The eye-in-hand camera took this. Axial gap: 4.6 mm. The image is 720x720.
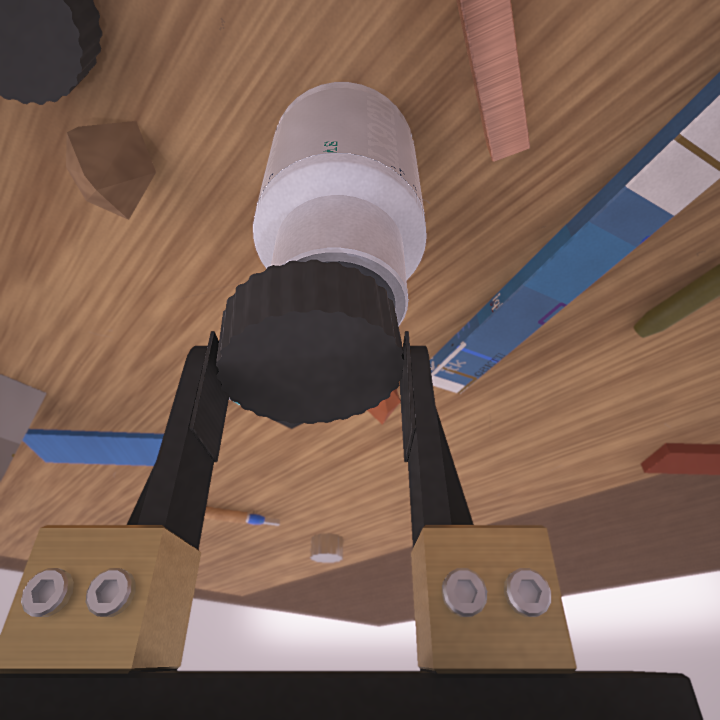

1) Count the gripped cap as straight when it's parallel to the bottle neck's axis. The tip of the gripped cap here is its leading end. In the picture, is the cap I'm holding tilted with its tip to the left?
Yes
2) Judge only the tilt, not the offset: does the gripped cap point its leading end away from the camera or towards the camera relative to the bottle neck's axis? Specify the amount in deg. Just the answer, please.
1° away
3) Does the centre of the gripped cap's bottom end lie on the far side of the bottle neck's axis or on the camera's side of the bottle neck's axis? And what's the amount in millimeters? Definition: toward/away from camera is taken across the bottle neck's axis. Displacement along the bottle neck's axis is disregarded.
1.8 mm to the far side
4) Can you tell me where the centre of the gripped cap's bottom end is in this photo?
(311, 327)
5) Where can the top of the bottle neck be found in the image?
(337, 307)
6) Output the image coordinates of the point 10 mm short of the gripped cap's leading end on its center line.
(312, 366)
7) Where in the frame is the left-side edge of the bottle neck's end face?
(268, 301)
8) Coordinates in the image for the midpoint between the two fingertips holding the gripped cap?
(313, 353)
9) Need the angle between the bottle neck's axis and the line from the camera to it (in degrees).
45
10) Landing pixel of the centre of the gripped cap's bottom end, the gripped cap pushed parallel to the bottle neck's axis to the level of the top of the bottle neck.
(312, 311)
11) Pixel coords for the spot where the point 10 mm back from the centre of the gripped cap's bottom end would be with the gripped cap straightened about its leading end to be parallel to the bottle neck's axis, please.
(307, 366)
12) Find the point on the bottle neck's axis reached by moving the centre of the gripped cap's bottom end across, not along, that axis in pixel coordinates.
(336, 323)
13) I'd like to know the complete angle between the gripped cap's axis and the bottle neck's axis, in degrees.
5
